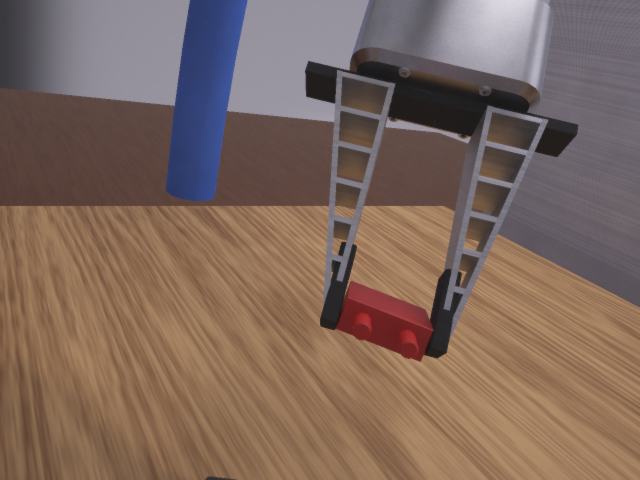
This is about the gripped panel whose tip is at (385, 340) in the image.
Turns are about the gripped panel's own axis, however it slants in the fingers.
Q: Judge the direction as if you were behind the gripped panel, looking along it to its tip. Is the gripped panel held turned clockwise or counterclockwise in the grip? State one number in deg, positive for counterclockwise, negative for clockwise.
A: 6.6
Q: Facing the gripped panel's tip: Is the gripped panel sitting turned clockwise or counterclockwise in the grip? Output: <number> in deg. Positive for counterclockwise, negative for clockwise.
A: -6.6
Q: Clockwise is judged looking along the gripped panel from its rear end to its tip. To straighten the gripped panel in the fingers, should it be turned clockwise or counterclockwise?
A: Clockwise
